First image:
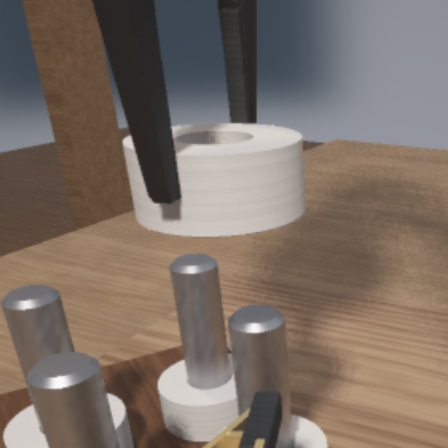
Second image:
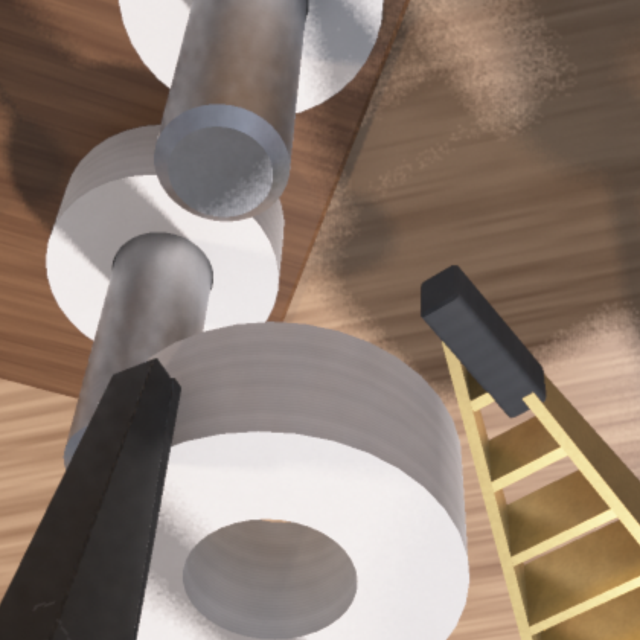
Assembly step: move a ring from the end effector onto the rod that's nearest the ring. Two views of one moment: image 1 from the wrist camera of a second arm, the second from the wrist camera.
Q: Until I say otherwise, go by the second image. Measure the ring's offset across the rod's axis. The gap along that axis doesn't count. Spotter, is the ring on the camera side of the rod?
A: No
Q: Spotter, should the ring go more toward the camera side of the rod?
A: Yes
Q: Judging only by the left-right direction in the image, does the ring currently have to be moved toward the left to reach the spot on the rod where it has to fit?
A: Yes
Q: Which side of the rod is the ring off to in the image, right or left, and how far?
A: Right, 11.4 mm
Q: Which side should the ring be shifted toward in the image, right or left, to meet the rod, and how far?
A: Left, 11.4 mm
